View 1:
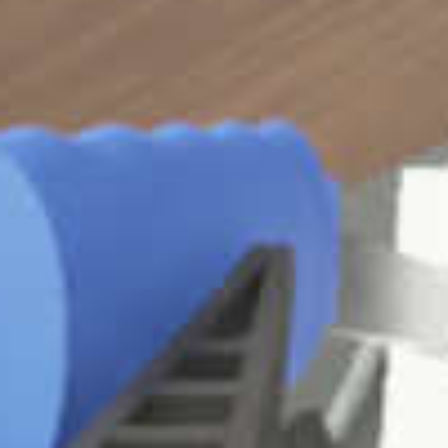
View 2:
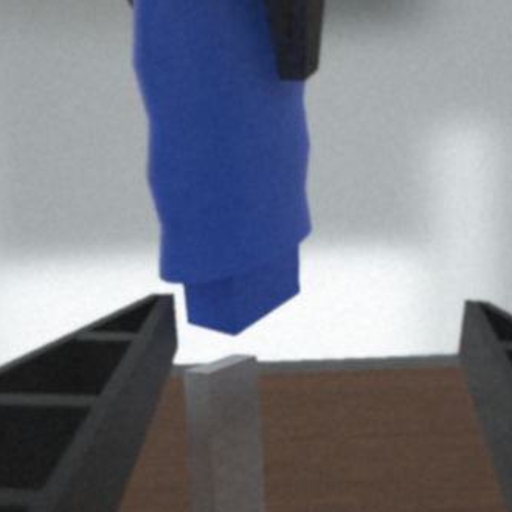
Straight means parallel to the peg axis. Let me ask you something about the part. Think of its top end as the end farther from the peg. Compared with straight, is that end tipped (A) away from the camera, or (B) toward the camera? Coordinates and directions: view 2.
B
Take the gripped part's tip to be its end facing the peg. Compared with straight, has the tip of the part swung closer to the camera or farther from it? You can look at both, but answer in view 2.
farther
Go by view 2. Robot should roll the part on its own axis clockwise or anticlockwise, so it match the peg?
anticlockwise
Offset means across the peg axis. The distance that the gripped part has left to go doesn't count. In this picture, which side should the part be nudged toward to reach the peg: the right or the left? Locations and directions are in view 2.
It should be nudged toward the left.
